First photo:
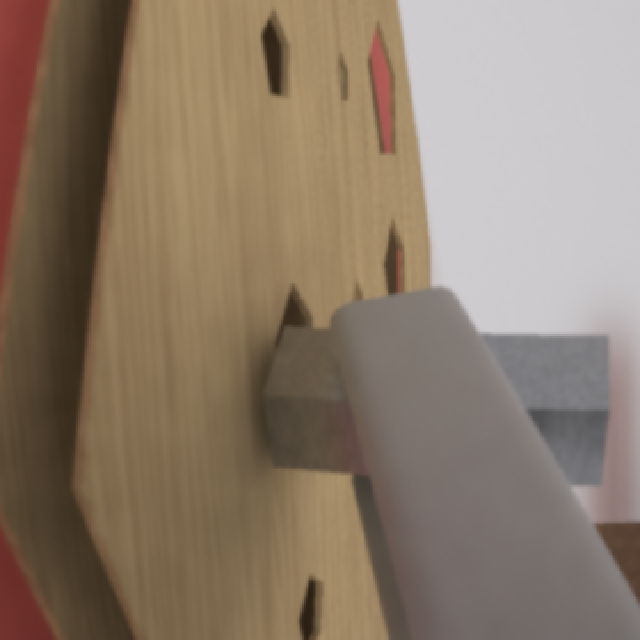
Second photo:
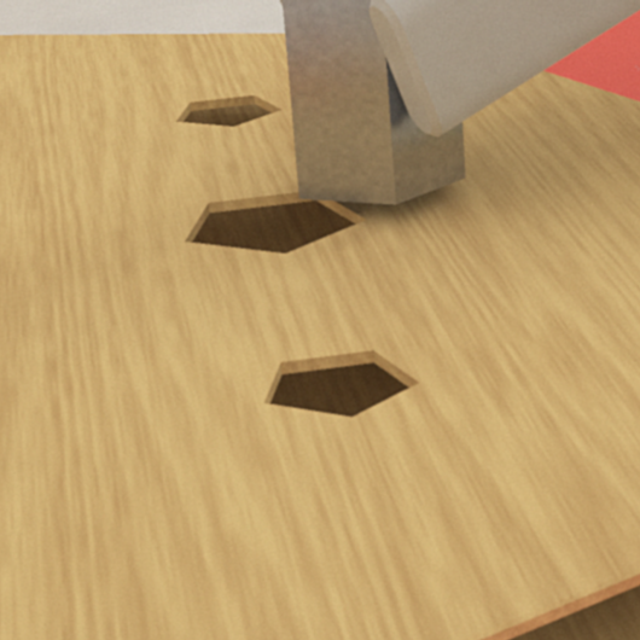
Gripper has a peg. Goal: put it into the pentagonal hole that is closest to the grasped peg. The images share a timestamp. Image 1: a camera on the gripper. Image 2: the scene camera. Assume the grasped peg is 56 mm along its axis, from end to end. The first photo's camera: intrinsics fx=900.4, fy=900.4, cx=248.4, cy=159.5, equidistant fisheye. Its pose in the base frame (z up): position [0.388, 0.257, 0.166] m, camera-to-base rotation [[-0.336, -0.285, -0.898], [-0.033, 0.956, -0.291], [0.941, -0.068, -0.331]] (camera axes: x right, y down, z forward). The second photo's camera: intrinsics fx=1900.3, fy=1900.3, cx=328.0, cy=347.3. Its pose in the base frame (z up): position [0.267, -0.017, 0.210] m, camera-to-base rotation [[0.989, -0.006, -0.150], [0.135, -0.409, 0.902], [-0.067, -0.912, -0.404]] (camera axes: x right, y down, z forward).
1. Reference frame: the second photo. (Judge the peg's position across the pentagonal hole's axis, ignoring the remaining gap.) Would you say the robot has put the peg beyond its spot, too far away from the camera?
Yes
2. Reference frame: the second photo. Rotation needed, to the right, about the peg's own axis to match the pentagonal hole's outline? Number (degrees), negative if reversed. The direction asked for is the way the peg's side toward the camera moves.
-1.1
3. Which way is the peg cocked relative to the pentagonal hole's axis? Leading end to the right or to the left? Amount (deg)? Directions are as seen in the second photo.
right, 0.5°
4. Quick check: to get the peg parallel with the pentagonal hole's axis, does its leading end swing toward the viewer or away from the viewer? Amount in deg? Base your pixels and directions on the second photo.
away, 3.4°
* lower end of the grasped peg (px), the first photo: (285, 397)
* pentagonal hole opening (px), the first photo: (296, 351)
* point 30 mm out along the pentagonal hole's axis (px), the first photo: (448, 349)
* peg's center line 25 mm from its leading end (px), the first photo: (422, 405)
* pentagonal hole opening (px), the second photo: (272, 220)
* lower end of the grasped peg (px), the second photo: (377, 181)
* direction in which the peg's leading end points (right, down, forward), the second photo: [0.08, 0.93, 0.35]
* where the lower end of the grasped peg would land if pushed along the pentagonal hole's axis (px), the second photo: (378, 196)
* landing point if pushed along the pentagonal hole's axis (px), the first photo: (272, 397)
